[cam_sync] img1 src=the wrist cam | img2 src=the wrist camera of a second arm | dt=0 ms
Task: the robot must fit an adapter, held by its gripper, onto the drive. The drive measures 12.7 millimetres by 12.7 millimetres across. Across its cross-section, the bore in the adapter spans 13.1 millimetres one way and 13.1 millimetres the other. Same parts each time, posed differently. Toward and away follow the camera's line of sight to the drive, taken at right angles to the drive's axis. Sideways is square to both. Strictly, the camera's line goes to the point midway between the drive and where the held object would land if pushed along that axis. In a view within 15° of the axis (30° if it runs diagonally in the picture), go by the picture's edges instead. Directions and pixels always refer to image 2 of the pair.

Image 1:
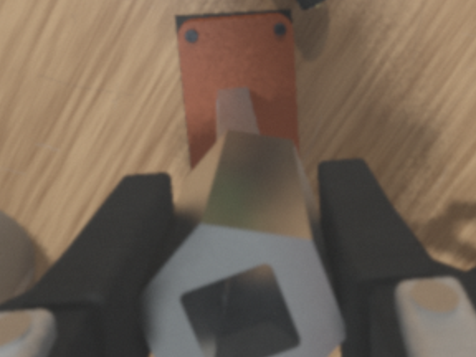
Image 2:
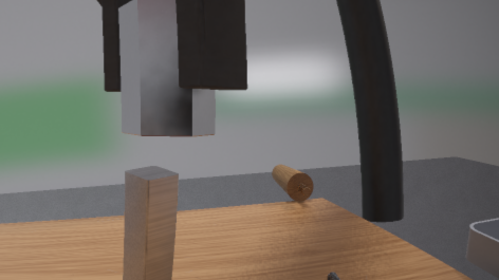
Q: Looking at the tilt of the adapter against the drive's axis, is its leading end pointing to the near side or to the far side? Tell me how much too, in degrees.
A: near side, 7°
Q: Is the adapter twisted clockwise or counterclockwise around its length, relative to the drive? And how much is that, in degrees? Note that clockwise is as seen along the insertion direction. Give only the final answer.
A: counterclockwise, 17°
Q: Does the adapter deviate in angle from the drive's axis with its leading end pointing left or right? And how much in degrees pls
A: right, 1°
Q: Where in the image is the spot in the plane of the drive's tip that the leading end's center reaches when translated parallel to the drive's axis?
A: (167, 171)

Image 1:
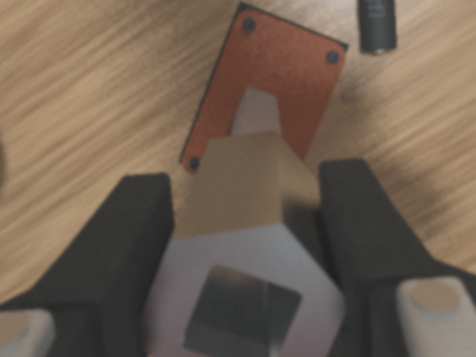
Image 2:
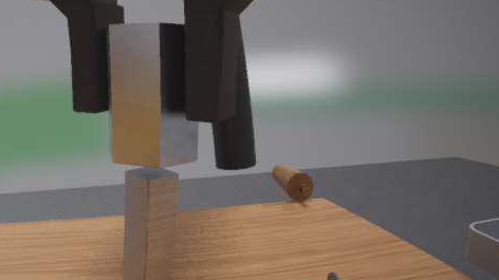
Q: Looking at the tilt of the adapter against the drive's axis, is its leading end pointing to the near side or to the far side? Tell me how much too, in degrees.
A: 0°
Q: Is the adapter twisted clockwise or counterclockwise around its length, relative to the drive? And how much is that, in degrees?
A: 0°
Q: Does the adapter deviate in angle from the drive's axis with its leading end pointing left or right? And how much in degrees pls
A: 0°
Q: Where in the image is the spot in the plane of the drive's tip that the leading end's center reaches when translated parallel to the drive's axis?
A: (151, 172)

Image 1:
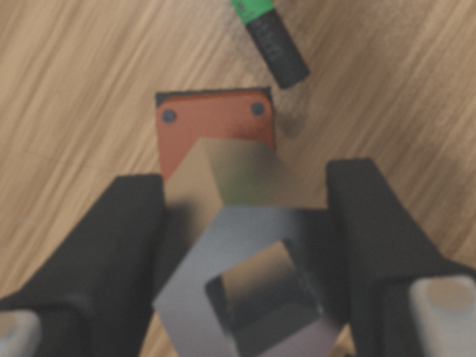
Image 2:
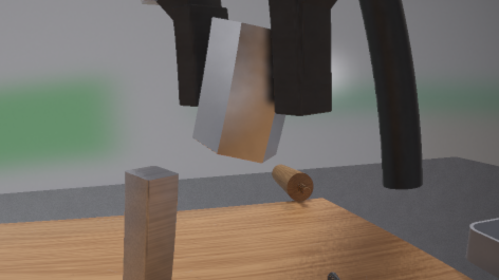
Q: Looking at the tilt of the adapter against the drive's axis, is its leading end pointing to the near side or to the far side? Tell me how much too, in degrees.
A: far side, 5°
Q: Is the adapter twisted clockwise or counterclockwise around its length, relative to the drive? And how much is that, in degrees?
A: counterclockwise, 18°
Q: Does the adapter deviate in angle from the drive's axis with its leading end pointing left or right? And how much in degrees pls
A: left, 9°
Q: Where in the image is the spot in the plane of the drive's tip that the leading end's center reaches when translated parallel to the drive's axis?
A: (233, 167)

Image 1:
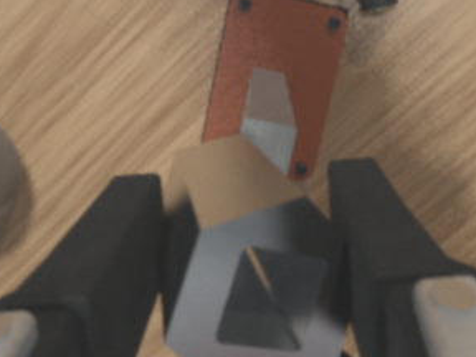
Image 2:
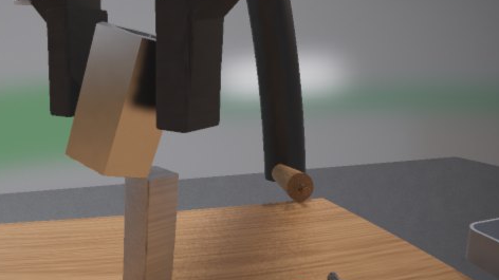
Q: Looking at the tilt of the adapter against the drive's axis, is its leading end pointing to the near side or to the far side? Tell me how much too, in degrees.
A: far side, 7°
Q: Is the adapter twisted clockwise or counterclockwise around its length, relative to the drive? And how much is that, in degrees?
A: clockwise, 8°
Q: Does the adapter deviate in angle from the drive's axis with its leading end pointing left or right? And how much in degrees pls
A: left, 16°
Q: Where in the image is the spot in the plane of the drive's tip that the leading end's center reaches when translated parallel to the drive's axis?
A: (108, 172)
